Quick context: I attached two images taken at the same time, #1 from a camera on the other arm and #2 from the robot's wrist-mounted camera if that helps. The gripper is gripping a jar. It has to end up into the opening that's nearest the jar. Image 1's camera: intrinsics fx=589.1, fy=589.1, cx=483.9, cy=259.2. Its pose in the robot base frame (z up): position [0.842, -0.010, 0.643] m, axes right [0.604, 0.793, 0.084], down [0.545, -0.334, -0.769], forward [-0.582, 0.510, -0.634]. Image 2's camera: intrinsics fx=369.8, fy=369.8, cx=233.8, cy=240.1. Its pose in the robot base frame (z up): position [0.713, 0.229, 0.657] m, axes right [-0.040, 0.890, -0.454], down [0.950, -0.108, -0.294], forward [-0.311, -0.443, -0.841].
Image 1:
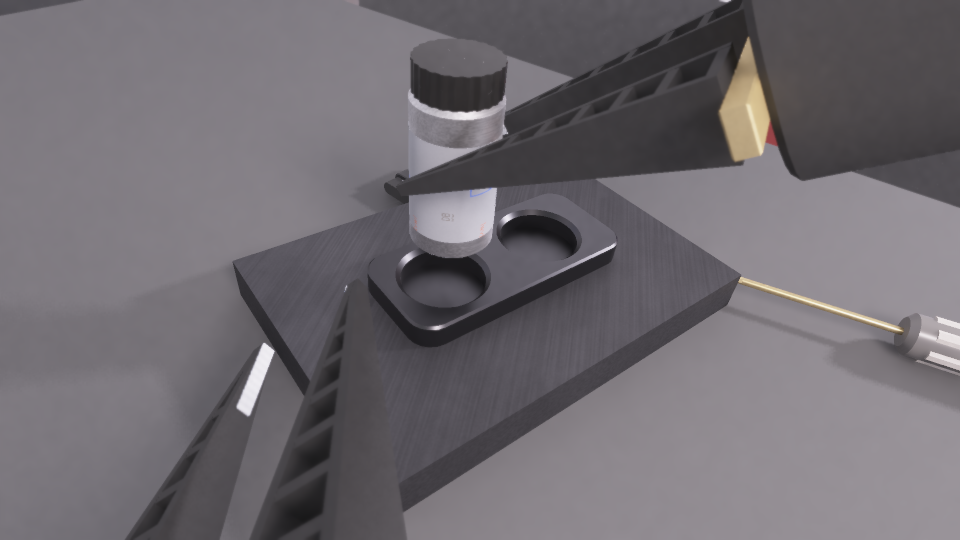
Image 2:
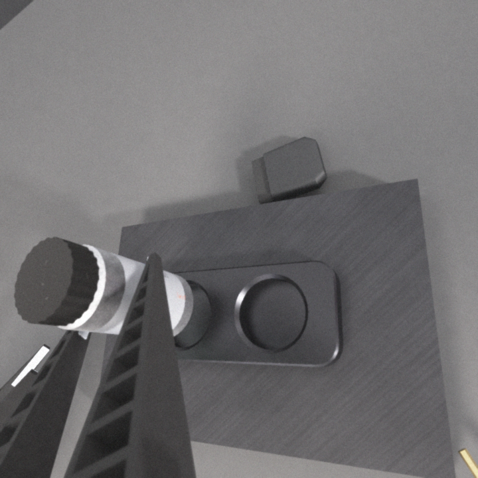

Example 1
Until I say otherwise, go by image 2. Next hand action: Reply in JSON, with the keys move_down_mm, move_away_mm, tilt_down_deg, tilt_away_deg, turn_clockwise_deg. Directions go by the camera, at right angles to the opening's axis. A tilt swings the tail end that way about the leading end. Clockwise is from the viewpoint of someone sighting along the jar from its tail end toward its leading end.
{"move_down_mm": 2.9, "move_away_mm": 3.7, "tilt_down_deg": -1, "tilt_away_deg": -1, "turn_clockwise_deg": 0}
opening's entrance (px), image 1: (443, 274)
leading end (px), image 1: (450, 234)
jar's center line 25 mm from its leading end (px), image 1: (453, 183)
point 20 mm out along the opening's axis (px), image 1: (445, 236)
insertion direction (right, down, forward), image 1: [-0.08, 0.77, 0.63]
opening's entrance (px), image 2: (181, 314)
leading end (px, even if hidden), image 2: (169, 306)
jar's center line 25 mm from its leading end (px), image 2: (136, 299)
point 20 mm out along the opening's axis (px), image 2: (160, 309)
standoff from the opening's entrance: 18 mm
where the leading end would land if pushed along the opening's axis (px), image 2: (188, 310)
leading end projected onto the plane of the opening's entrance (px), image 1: (448, 268)
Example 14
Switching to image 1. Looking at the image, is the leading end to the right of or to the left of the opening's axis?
right
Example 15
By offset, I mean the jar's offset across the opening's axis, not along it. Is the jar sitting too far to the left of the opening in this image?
No
